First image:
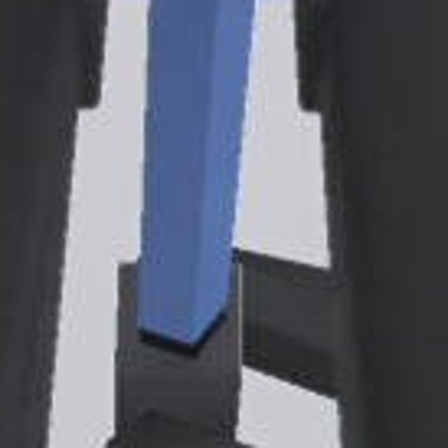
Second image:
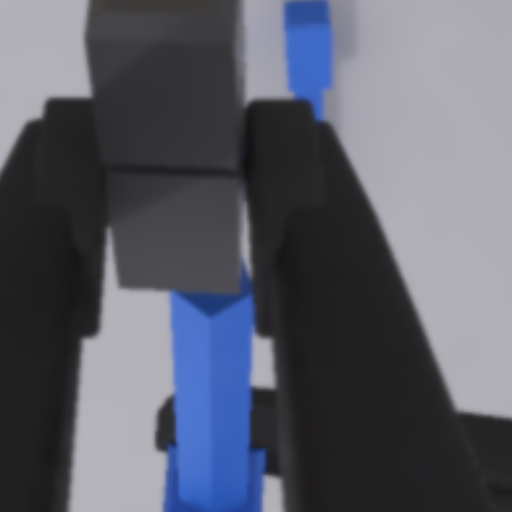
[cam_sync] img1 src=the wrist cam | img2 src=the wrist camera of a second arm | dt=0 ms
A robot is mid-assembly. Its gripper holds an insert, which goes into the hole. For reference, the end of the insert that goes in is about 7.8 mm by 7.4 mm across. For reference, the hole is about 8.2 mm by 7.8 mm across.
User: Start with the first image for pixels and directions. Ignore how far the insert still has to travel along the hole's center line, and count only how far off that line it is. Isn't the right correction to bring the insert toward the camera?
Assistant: No
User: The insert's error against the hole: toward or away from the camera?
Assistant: Toward
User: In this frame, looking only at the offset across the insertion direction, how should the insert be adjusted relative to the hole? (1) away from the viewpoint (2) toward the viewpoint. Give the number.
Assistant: 1
